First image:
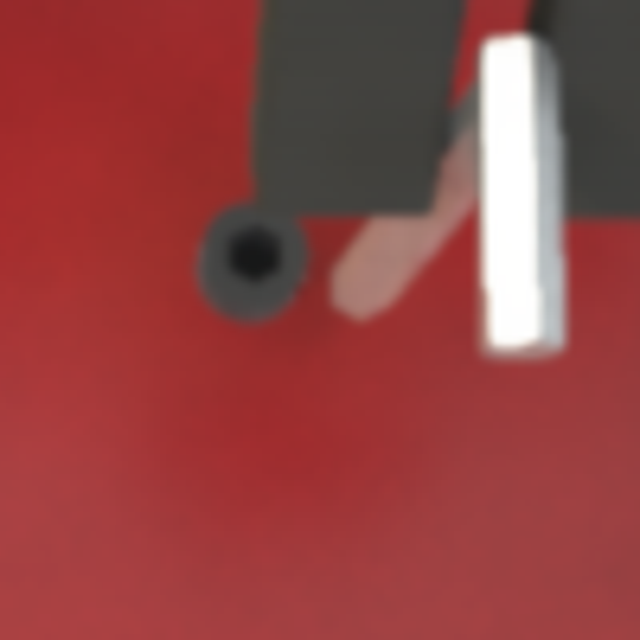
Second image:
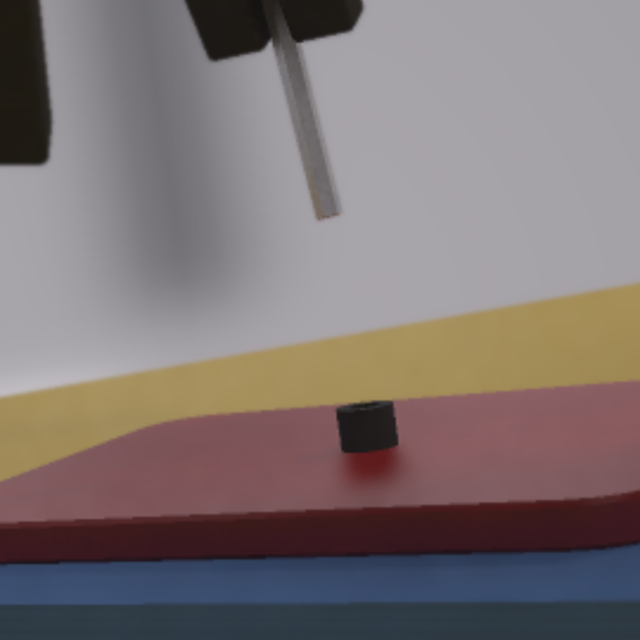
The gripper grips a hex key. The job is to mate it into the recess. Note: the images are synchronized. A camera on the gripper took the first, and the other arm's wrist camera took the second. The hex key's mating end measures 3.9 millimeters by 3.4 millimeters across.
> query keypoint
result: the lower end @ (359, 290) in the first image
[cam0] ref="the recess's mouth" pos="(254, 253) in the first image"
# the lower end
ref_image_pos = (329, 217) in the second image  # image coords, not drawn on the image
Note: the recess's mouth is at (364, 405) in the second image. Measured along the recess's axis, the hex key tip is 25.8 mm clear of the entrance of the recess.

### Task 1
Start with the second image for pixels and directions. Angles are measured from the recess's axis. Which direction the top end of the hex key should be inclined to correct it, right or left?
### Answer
It should be inclined to the right.
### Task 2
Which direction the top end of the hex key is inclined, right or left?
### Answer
It is inclined to the left.
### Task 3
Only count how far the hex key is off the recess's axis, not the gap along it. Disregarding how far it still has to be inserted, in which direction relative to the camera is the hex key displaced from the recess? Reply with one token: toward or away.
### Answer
away
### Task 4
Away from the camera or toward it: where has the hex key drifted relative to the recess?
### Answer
Away from it
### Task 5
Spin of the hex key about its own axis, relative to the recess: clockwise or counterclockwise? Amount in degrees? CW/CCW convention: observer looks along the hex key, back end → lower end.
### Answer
Unclear from this view: somewhere between 6° clockwise and 22° counterclockwise. I'd look again from closer, or from another side.
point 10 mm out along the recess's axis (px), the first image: (265, 218)
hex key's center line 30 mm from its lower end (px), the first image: (484, 131)
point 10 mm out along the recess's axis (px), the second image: (354, 332)
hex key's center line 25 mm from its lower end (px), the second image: (286, 42)
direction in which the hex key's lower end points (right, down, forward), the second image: [0.25, 0.97, 0.07]
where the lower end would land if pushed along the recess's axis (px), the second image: (355, 397)
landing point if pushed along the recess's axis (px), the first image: (318, 369)
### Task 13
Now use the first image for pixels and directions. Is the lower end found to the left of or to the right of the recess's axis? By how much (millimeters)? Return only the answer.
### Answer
right, 4 mm
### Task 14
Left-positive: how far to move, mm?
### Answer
4 mm
